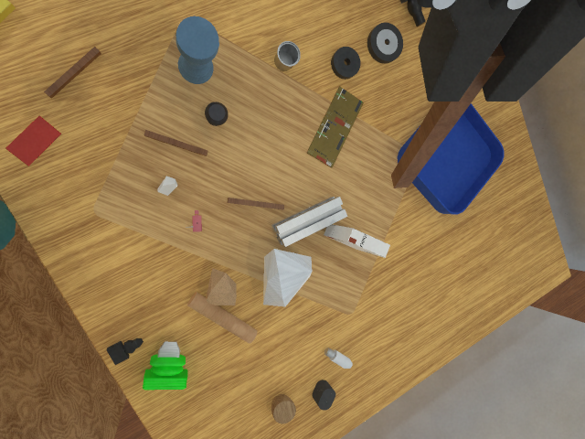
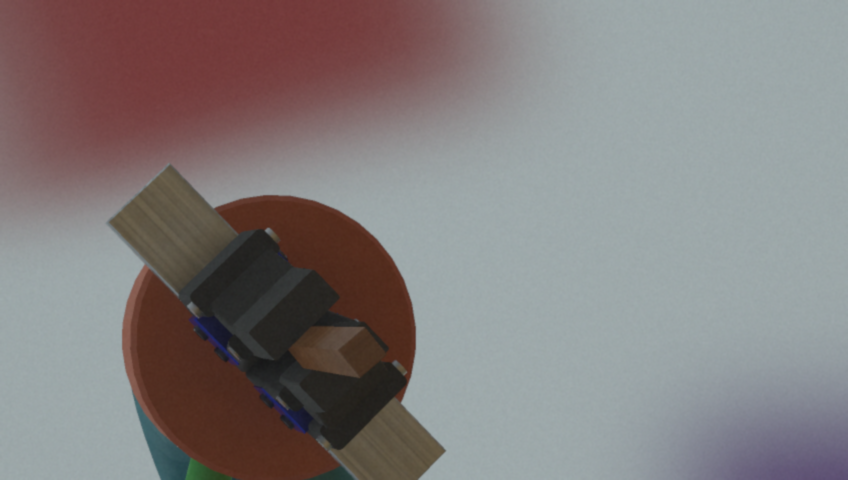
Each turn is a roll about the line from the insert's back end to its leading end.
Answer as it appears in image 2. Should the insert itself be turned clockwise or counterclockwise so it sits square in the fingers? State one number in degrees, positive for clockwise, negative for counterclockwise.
-5

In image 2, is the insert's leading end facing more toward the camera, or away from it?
Toward

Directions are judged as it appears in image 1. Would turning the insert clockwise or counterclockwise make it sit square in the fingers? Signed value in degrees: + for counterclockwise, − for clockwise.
-5

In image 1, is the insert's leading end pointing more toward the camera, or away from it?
Away
